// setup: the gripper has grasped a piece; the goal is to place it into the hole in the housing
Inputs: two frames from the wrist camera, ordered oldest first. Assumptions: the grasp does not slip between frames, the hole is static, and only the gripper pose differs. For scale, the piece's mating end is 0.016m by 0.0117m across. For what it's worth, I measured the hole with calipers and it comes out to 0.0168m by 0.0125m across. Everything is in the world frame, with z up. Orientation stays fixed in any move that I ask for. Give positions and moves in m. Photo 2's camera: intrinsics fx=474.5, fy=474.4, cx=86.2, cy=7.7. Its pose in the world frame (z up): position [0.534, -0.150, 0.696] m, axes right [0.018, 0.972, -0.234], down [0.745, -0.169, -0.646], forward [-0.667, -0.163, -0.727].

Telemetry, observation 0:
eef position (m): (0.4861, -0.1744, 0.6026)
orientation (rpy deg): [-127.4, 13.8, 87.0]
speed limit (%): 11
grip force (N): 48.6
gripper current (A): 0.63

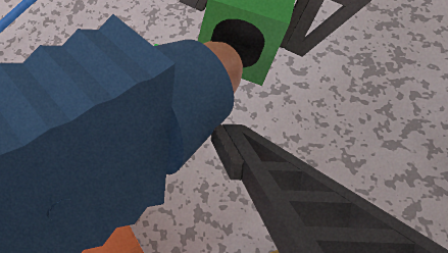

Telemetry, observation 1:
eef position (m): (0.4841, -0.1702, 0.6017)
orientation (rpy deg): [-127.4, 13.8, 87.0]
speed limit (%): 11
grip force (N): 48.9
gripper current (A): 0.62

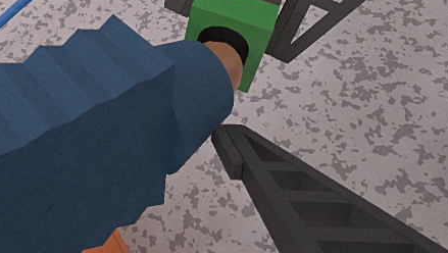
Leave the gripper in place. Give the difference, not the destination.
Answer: (0.0000, 0.0000, 0.0000)
